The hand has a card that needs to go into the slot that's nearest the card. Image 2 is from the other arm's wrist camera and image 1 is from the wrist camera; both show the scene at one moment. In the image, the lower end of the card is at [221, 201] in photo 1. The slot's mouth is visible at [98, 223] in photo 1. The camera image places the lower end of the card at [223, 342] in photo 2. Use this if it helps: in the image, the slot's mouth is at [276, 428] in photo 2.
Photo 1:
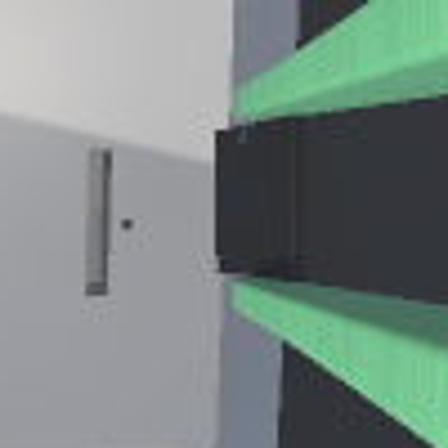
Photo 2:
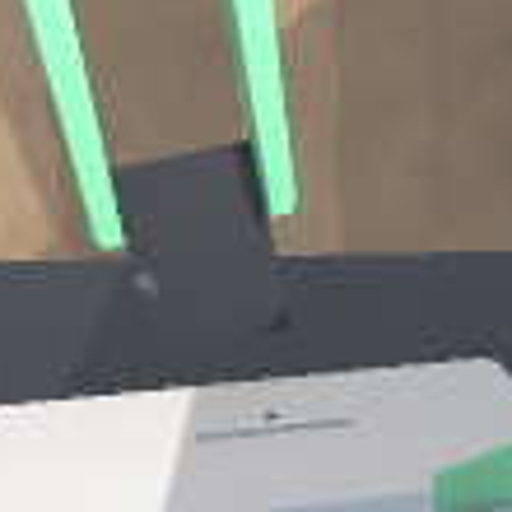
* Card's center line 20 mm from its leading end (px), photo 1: [266, 199]
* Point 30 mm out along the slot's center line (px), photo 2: [266, 248]
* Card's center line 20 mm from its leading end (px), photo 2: [196, 227]
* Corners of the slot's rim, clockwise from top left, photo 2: [195, 432], [350, 416], [355, 424], [198, 441]
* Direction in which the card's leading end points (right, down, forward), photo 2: [0.18, 0.92, 0.35]
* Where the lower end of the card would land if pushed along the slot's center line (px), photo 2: [226, 389]
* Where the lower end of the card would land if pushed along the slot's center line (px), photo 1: [211, 195]

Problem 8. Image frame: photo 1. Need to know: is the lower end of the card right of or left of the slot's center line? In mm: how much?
20 mm right

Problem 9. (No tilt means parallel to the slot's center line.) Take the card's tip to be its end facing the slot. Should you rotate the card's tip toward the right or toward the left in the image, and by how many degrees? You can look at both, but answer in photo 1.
Toward the right, 8°

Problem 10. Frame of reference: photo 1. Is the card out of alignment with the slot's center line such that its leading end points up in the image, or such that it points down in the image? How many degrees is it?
8 deg down

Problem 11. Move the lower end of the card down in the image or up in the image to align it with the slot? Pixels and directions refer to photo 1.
Down

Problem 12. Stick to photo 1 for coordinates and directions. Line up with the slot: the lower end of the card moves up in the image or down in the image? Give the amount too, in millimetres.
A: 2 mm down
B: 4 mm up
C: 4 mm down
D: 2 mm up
C
